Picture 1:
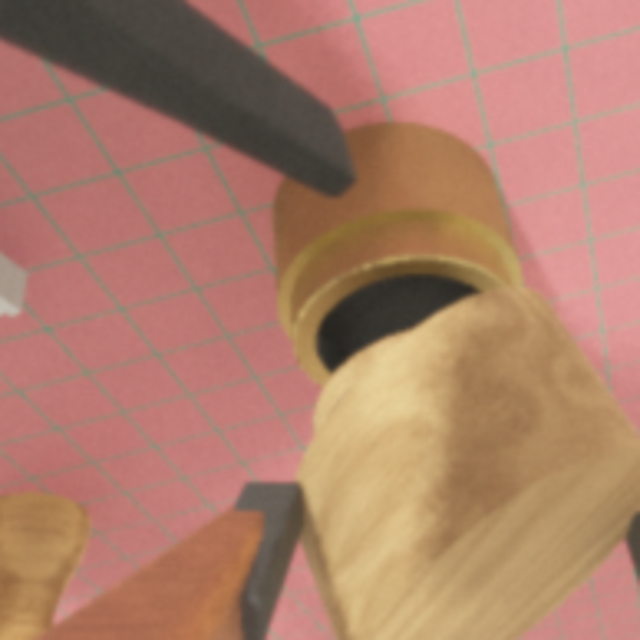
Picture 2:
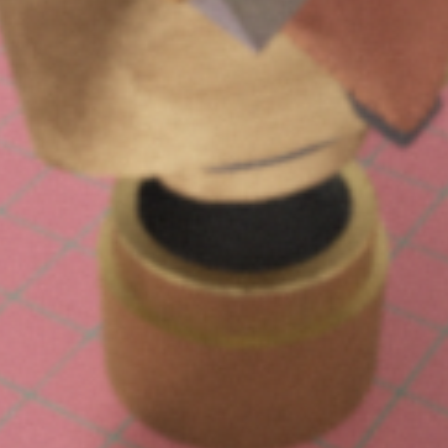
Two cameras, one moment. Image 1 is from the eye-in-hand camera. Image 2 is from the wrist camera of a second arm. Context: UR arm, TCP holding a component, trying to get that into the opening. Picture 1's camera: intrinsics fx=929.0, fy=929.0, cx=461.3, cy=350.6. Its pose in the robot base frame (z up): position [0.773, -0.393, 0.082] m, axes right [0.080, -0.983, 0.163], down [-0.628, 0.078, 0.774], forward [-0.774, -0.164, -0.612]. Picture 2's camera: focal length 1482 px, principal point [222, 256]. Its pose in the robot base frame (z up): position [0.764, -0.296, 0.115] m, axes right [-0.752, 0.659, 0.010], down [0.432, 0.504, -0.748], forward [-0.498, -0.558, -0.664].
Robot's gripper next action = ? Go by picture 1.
Swing the component's back end 14.6° to the left, pivoting on its leading end. Shift the component 2.4 mm to the right. Then slide it straight in.
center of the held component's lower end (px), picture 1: [401, 393]
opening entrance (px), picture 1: [408, 337]
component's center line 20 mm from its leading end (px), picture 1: [454, 498]
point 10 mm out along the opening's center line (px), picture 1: [416, 388]
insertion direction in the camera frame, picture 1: [-0.16, -0.77, 0.61]
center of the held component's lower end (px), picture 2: [260, 144]
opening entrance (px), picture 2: [244, 200]
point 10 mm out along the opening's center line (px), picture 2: [245, 140]
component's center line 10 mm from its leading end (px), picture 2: [247, 75]
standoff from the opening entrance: 10.4 mm
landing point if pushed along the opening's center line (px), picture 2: [258, 206]
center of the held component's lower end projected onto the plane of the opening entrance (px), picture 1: [393, 341]

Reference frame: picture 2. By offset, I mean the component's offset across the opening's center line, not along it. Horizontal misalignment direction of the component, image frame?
right

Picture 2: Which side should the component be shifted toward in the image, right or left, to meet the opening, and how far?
Left, 2.0 mm
